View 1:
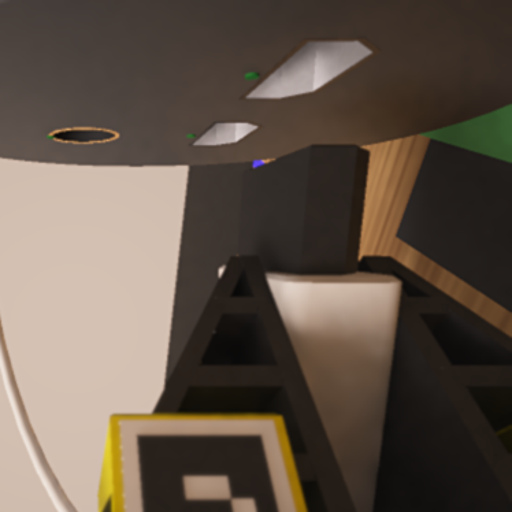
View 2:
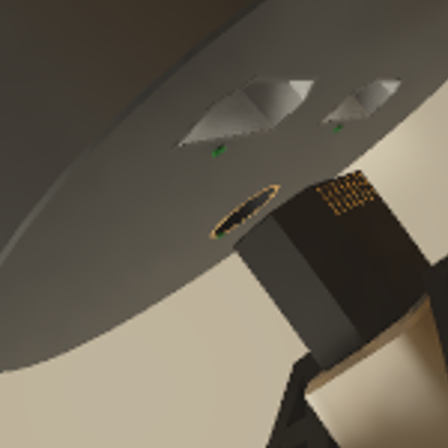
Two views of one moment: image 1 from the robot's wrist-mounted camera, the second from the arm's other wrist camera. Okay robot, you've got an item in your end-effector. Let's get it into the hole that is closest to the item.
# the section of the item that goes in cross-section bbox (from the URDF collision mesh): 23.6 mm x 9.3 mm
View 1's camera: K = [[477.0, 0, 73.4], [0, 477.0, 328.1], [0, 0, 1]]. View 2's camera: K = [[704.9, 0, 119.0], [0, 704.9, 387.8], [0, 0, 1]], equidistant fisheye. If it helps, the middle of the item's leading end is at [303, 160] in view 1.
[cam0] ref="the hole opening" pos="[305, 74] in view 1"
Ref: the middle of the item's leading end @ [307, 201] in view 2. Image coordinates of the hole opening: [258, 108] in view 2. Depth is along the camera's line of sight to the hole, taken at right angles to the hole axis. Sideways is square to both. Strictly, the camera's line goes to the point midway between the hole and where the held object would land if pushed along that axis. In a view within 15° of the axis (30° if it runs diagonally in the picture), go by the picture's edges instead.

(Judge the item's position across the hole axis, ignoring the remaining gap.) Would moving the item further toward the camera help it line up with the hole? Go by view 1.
No
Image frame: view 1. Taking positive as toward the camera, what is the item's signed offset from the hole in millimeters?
+4 mm
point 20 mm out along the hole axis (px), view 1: [293, 213]
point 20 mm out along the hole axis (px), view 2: [364, 242]
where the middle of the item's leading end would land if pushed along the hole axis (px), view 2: [237, 115]
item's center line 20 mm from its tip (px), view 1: [291, 298]
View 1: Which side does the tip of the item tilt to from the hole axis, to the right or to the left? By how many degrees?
0°
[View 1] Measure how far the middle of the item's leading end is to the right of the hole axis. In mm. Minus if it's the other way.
+1
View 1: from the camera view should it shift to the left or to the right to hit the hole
to the left
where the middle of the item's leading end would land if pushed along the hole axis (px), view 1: [311, 64]
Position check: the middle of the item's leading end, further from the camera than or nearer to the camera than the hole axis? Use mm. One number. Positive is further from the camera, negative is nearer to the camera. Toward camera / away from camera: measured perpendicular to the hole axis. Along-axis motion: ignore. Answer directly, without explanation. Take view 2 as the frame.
-3
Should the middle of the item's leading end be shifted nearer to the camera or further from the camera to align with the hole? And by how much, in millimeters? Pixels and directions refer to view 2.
further, 3 mm
